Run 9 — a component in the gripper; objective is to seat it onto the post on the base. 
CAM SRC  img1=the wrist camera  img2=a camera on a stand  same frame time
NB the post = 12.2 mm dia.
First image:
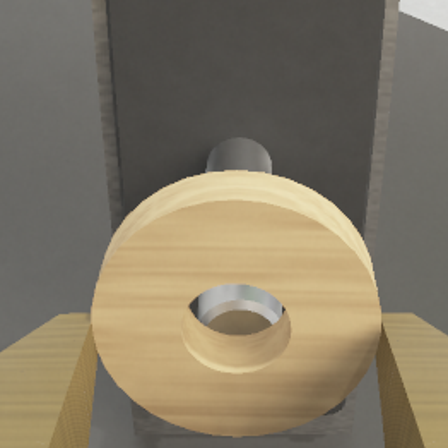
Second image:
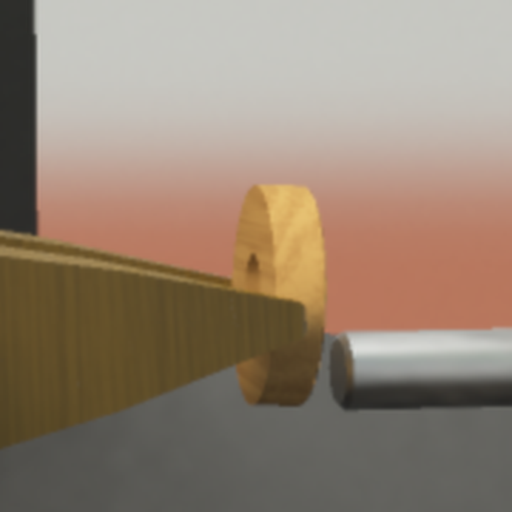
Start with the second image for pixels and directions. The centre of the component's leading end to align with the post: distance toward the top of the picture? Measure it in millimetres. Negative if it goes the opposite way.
-11.8

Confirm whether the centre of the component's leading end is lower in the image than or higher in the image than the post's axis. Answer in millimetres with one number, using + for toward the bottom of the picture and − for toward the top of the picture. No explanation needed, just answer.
-11.8

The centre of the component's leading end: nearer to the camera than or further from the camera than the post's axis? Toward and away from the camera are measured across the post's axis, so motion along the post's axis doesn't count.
Nearer

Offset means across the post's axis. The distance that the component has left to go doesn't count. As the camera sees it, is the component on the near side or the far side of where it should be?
the near side

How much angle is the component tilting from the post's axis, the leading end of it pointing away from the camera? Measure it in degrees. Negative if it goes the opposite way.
-1

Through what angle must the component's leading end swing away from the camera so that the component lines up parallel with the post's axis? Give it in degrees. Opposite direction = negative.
1

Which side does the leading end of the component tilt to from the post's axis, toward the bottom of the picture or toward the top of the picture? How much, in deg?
Down, 2 degrees
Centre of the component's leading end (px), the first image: (237, 293)
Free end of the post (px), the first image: (240, 339)
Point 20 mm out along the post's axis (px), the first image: (240, 443)
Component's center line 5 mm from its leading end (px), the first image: (236, 317)
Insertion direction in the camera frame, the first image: [0.00, -0.70, 0.71]
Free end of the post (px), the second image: (337, 371)
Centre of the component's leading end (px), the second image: (300, 295)
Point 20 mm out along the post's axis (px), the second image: (210, 374)
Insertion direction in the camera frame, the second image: [1.00, -0.02, 0.09]
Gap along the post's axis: 5.7 mm
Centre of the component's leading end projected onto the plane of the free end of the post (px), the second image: (337, 295)
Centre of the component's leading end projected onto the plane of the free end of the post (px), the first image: (237, 268)
